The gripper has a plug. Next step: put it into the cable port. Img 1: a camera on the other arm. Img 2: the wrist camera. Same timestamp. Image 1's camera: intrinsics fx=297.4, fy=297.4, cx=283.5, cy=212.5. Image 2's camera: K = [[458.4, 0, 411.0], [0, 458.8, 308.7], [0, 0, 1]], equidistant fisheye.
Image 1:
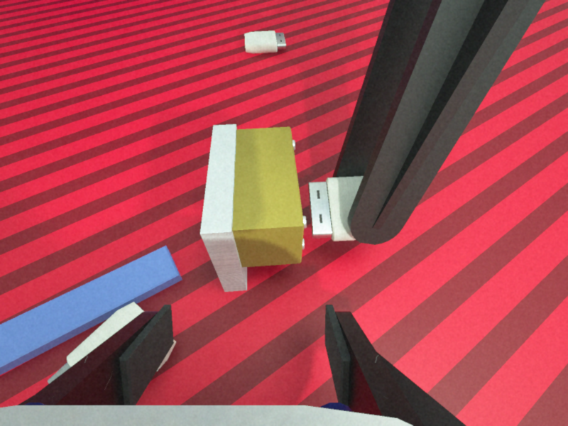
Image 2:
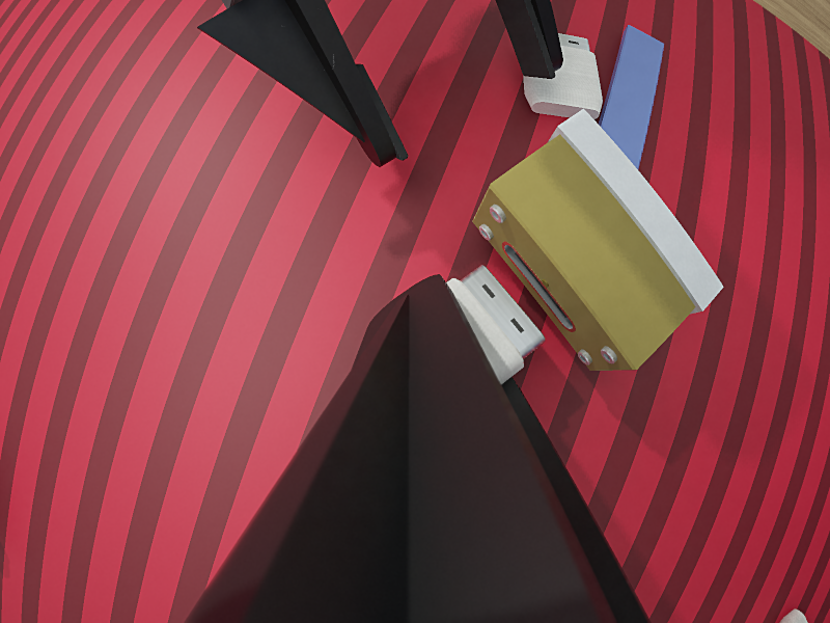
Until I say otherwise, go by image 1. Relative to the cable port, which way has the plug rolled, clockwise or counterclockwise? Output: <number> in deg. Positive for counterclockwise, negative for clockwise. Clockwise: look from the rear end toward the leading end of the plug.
+12
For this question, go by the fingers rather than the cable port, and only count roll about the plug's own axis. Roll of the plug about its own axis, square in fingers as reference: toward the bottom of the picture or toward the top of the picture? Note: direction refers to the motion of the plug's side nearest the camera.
down
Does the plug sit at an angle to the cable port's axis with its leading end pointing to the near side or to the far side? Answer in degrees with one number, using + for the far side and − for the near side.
+3
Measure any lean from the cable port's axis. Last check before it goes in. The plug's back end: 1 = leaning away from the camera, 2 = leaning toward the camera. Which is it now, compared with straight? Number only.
2
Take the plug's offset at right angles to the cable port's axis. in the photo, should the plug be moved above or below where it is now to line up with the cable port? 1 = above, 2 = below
1
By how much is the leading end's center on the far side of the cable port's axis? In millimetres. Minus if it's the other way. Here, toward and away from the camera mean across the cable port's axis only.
+3.7
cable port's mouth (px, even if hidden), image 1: (295, 200)
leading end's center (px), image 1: (310, 209)
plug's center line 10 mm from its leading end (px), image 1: (333, 208)
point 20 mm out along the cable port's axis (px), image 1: (343, 197)
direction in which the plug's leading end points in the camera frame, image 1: [-1.00, 0.05, 0.01]
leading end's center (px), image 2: (513, 302)
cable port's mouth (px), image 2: (538, 287)
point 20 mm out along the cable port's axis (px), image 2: (478, 337)
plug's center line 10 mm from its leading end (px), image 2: (482, 325)
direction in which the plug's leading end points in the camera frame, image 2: [0.81, -0.58, 0.12]
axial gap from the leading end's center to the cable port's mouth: 6.3 mm
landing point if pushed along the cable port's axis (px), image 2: (530, 288)
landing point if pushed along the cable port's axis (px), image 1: (295, 210)
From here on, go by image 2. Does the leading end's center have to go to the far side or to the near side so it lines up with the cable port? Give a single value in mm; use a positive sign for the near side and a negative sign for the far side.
+5.4
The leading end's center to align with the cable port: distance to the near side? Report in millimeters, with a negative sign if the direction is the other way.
+5.4
